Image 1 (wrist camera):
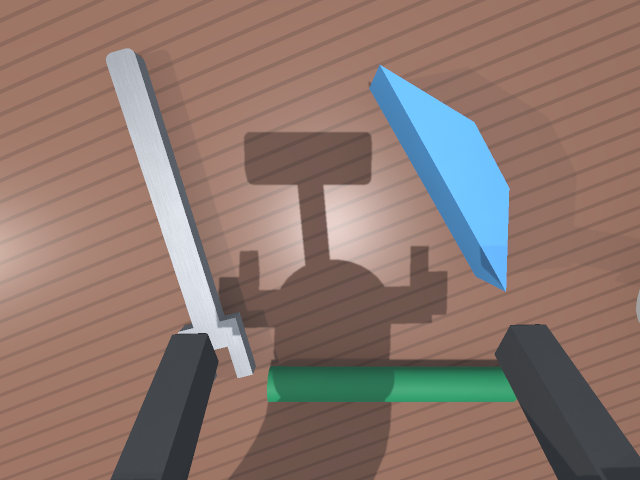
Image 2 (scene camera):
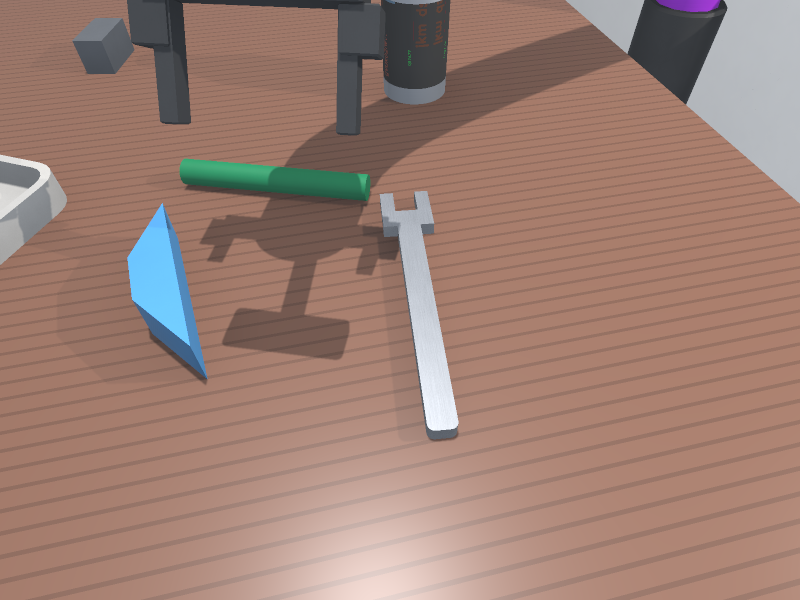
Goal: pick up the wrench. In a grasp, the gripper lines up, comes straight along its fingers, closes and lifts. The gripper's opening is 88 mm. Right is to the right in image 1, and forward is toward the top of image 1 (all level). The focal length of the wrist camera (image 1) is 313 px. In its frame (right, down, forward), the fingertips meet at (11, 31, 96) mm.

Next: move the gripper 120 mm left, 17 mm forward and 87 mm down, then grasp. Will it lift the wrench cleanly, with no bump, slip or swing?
Yes.

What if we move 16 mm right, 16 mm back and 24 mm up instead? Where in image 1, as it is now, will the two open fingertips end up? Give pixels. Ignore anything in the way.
(251, 456) and (621, 446)

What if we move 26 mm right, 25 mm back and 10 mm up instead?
(296, 444) and (604, 436)

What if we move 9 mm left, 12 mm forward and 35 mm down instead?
(219, 278) and (432, 272)

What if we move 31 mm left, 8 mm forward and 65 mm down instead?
(195, 271) and (366, 266)

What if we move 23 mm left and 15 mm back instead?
(144, 389) and (423, 382)

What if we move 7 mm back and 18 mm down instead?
(231, 340) and (470, 333)

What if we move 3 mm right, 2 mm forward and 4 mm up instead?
(220, 344) and (517, 336)
